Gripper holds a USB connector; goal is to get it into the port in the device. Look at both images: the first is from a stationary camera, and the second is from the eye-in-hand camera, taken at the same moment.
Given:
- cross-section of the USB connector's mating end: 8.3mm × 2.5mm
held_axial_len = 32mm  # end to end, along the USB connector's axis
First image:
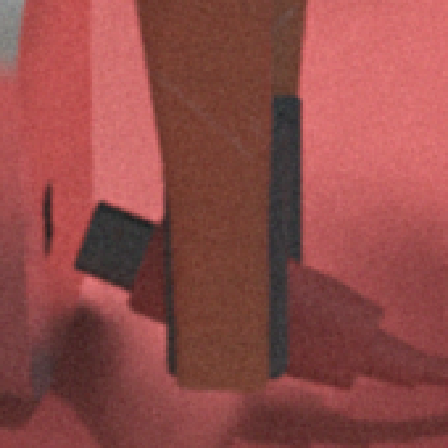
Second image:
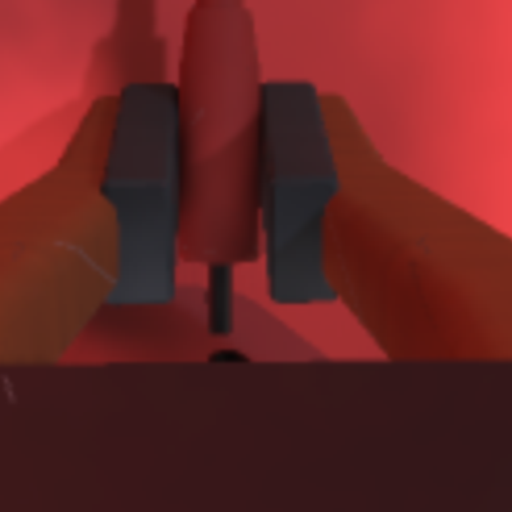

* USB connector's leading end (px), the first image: (85, 233)
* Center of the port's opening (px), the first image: (47, 219)
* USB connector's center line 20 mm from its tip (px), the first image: (259, 305)
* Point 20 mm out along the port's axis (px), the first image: (235, 245)
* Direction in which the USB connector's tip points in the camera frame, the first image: [-0.92, -0.38, 0.07]
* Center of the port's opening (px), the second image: (240, 370)
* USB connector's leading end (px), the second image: (219, 328)
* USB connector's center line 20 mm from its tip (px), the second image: (219, 129)
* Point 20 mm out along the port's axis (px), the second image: (238, 177)
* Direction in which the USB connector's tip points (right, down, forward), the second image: [0.00, 0.99, -0.13]
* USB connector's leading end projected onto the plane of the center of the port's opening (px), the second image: (219, 363)
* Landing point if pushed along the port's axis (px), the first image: (51, 229)
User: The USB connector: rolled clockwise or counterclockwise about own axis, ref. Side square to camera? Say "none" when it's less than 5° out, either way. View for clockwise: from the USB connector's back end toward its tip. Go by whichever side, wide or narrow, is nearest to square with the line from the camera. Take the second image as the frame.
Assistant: none
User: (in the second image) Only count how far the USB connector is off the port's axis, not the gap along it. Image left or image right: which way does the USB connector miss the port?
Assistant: Image left
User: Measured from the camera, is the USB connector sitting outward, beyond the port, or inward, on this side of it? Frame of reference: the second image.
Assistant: Outward
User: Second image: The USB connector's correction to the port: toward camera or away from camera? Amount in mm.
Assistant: Toward camera, 1.5 mm.
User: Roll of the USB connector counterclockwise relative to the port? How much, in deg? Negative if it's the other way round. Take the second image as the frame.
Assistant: -26
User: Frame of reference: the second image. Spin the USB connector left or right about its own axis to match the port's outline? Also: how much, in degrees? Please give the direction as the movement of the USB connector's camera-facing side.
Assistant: 26° right
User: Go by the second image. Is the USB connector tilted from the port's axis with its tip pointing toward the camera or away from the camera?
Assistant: Toward
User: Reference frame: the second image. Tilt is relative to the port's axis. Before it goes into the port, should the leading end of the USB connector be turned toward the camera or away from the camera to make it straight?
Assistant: away
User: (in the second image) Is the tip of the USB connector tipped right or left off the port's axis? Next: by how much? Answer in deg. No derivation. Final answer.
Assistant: 0°
